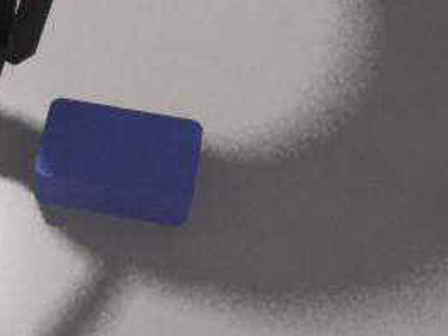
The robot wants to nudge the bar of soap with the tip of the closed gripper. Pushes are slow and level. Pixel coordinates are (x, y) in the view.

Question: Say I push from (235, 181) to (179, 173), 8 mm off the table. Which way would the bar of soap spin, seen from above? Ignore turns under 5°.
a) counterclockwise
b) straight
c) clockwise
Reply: b
